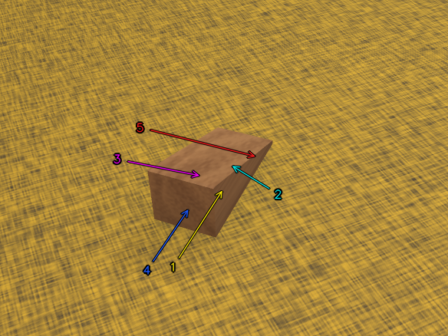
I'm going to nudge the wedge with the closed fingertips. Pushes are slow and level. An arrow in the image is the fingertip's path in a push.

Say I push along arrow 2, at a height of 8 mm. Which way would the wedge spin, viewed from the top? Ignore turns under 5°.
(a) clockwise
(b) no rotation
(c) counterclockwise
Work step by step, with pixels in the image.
The push goes from (269, 188) to (233, 166).
In the image, it goes mostly left.
The center of mass is at (207, 176). Projected to the push's height, it's at (207, 182).
The push's line passes above the center of mass.
Pushing left, above the center of mass, turns it counterclockwise.
Answer: c
